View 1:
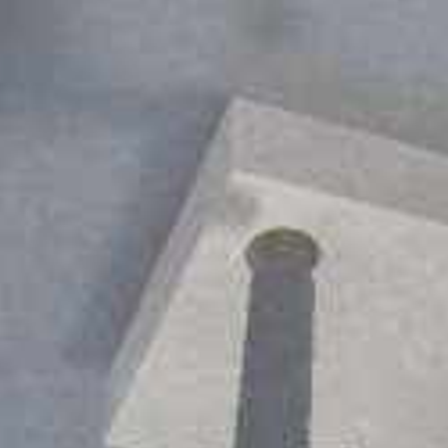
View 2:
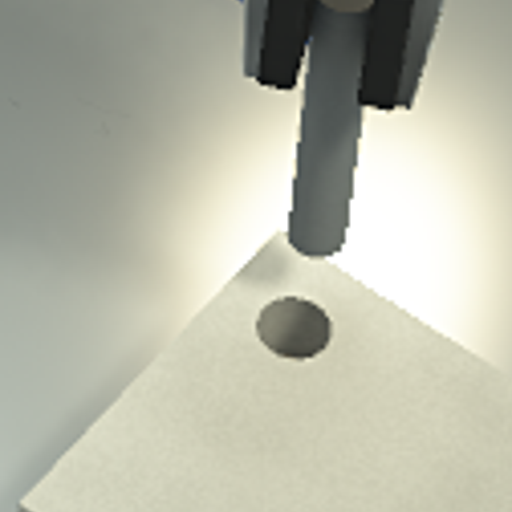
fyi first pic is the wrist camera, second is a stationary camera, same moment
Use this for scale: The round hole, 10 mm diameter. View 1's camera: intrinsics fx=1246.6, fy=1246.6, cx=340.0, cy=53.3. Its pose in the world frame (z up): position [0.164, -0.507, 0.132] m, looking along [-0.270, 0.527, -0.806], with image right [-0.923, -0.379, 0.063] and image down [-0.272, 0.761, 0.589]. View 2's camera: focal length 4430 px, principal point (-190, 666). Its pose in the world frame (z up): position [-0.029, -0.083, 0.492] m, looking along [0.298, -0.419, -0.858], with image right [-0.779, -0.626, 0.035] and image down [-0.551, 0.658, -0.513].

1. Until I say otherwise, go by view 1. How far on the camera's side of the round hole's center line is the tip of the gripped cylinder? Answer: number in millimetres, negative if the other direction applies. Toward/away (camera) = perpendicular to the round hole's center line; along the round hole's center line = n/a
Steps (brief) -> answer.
View 1: tip at (282, 285), round hole at (282, 255)
View 2: tip at (317, 235), round hole at (294, 328)
Let g be the gap along the axis, d the offset away from view 1's camera, and s the offset to the right in view 1
s ≈ -0.1 mm
In view 1 it looks 3.6 mm out along the axis: 0.71 g + 0.7 d = 3.6
In view 2 it looks 12.4 mm out along the axis: 0.59 g - 0.81 d - 0.05 s = 12.4
Solving: g = 11.7 mm, d = -6.8 mm
Final answer: 6.8
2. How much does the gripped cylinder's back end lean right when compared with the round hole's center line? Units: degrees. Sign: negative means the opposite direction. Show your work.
Tip at (282, 285)
20 mm back along its center line: (274, 413)
If it were straight, that would be at (287, 423)
The difference has a component of 12.9 px left
At about 9.35 px/mm, that's 12.9 / 9.35 = 1.4 mm
Its back end leans asin(1.4 / 20) = 4° that way, so its tip points right
Final answer: -4
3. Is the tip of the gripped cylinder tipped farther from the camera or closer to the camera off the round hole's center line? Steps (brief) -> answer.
If it were straight, the gripped cylinder would be seen about 47° from end-on
It's seen about 42° from end-on
Its back end leans 47 - 42 = 5° closer to the camera, so its tip points farther from the camera
Final answer: Farther
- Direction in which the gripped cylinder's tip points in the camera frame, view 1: [0.01, -0.52, 0.85]
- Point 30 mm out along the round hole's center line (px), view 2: (324, 190)
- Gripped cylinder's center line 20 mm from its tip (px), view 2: (330, 130)
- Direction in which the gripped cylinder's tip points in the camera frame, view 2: [0.01, 0.59, 0.81]
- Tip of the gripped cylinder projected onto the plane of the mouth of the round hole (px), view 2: (305, 288)
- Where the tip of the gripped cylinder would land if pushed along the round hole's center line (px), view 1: (280, 217)
